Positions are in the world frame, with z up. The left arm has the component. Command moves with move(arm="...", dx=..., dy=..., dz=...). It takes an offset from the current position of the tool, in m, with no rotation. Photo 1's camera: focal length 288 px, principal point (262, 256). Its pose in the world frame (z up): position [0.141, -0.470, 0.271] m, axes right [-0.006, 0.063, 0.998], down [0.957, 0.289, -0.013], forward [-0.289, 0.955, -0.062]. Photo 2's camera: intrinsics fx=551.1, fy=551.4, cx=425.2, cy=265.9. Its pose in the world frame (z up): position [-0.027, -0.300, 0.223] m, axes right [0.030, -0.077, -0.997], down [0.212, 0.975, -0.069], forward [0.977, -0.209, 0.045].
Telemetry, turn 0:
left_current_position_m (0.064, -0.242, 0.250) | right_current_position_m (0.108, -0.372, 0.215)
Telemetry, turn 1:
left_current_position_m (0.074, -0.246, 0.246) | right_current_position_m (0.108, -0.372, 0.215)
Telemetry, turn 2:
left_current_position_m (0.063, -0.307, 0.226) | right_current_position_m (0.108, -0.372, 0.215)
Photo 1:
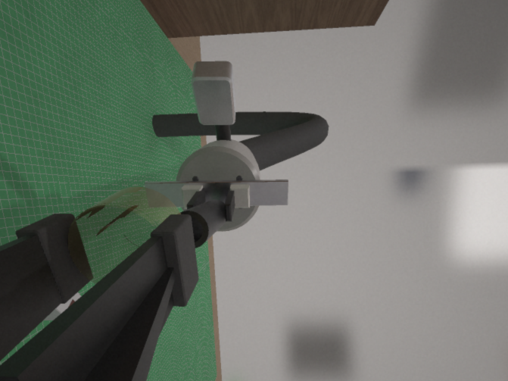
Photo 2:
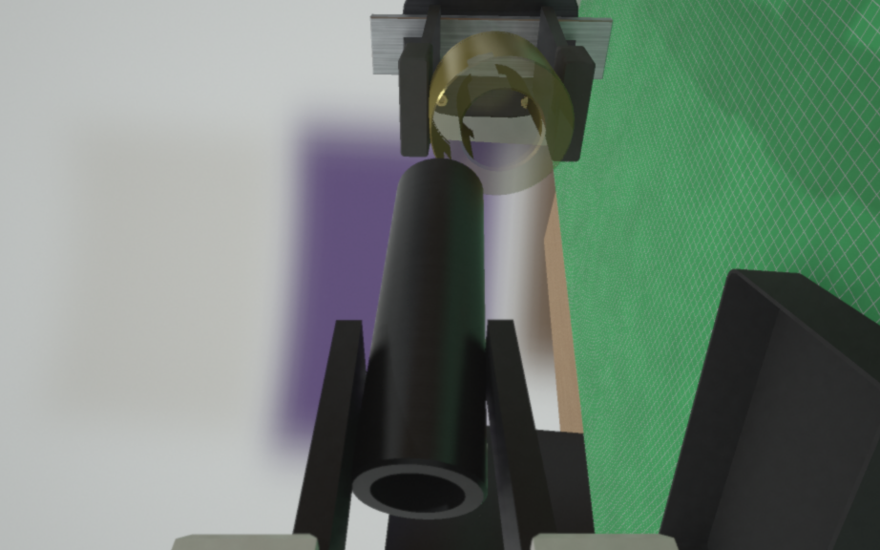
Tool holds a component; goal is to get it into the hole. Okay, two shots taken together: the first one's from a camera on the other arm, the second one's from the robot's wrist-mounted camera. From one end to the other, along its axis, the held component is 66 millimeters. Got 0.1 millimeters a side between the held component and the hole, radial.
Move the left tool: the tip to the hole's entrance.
move(arm="left", dx=0.006, dy=-0.019, dz=-0.013)

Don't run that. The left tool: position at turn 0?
(0.064, -0.242, 0.250)

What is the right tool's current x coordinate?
0.108 m
